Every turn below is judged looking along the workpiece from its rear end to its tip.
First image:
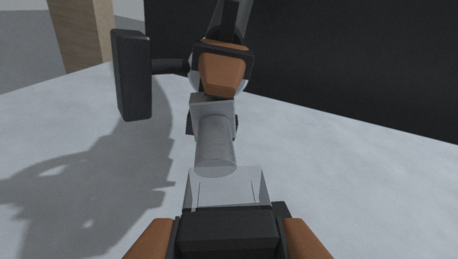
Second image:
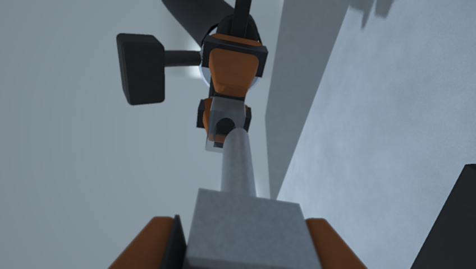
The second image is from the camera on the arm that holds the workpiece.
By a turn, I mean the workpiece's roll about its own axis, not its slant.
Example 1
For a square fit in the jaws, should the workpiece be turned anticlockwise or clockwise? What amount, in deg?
anticlockwise, 14 deg

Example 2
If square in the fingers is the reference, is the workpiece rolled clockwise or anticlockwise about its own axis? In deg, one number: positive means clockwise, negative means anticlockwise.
14
